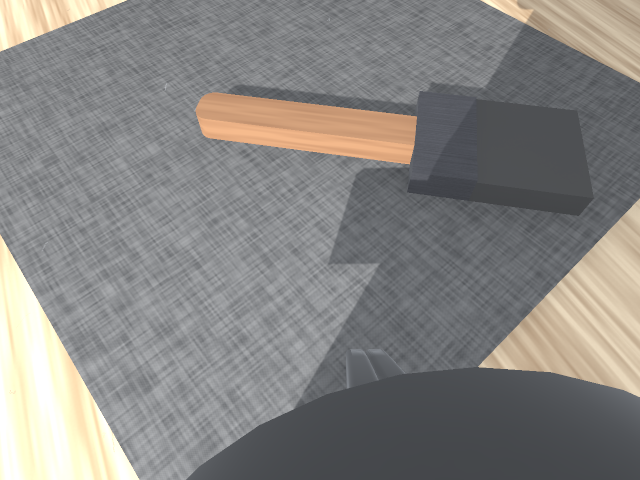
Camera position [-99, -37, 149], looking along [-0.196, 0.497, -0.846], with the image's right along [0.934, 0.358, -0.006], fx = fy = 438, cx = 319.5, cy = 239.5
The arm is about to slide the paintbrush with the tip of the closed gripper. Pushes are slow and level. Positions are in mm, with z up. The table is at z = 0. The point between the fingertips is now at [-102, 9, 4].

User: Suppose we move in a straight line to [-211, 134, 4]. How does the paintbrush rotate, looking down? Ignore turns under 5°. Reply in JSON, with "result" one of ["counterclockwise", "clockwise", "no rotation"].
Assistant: {"result": "clockwise"}
